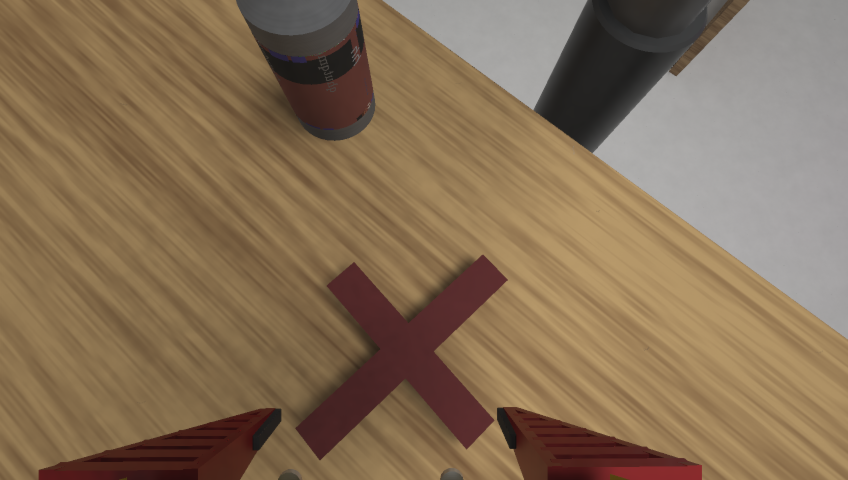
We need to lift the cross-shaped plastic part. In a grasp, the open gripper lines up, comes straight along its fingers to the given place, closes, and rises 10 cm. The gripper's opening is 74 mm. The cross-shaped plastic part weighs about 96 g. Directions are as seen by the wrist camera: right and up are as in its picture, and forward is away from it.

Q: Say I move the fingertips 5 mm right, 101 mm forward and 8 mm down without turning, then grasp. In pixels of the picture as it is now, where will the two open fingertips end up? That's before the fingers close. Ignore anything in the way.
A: (351, 351) and (473, 351)

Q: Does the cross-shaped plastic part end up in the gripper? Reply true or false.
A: true

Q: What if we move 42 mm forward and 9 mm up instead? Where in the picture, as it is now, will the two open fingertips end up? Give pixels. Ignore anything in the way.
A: (316, 353) and (479, 352)

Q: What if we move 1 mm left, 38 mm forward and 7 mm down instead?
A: (310, 390) and (477, 389)

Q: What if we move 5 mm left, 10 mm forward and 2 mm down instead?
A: (278, 407) and (478, 406)

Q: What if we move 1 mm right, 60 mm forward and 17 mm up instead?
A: (327, 325) and (475, 324)

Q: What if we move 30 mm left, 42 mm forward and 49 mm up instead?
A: (249, 265) and (412, 265)

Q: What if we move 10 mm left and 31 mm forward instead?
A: (285, 380) and (459, 380)

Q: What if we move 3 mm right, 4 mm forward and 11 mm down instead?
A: (294, 440) and (503, 439)
